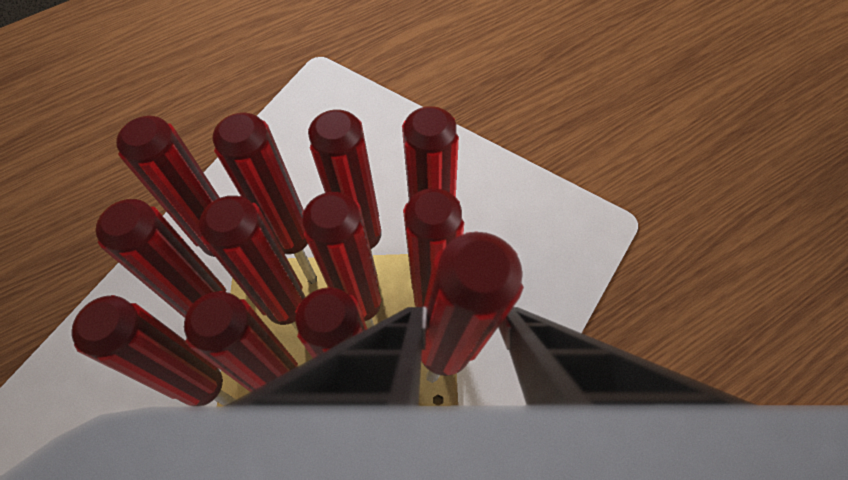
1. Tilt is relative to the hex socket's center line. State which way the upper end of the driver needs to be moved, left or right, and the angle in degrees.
Left, 5 degrees
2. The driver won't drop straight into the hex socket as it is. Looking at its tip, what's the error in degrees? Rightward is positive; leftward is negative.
-5°
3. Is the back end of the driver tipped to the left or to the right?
right
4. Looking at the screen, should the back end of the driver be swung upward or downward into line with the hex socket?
upward
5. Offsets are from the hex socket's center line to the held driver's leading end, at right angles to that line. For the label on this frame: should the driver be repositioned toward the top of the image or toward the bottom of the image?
Bottom
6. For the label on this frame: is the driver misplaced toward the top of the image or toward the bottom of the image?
Top
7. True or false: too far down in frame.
False
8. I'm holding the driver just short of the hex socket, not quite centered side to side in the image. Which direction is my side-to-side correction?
Rightward.
